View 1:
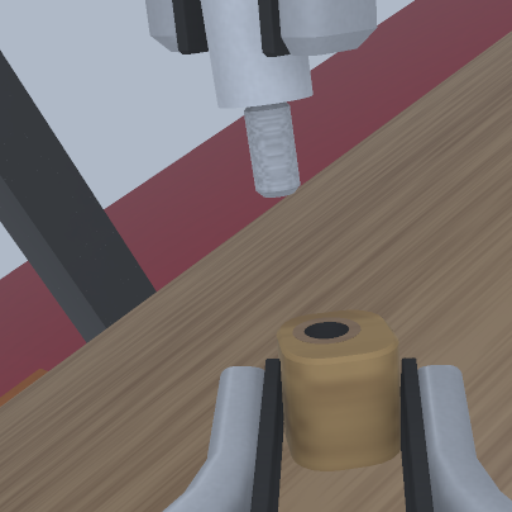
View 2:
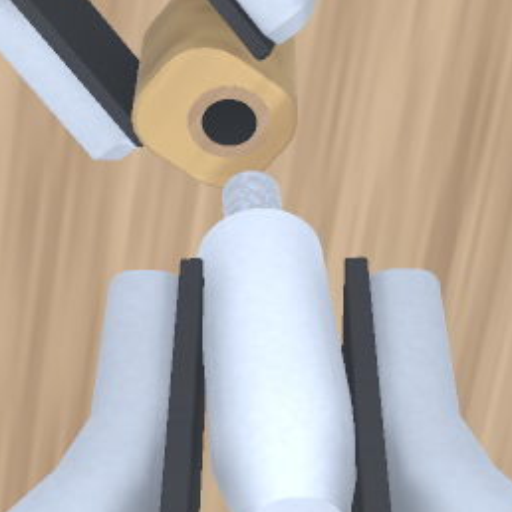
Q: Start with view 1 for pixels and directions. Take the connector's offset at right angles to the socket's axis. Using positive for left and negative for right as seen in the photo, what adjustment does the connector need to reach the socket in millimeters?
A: -4.8 mm
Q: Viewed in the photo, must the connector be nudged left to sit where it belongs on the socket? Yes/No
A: No
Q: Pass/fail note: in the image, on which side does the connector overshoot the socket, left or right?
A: Left
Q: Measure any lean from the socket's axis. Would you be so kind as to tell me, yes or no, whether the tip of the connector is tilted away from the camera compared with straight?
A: No
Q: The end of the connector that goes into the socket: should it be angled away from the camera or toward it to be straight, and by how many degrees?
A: Away from the camera, 3°
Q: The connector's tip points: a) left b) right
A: b
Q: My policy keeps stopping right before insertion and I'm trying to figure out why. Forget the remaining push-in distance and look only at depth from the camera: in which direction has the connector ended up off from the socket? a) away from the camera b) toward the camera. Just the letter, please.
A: b
